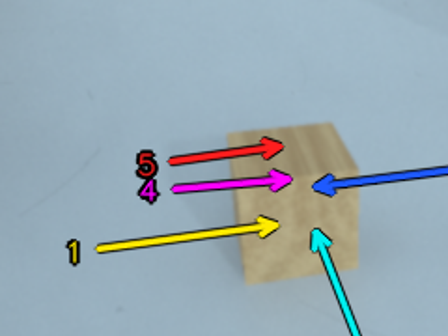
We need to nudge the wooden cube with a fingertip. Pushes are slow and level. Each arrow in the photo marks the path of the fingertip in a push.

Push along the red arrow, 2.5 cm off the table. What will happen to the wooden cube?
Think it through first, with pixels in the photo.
The push goes from (171, 161) to (279, 146).
In the photo, it goes mostly right.
The center of mass is at (291, 199). Projected to the push's height, it's at (289, 171).
The push's line passes above the center of mass.
Pushing right, above the center of mass, turns it clockwise.
Answer: It slides, and turns clockwise by about 35° (seen from above).
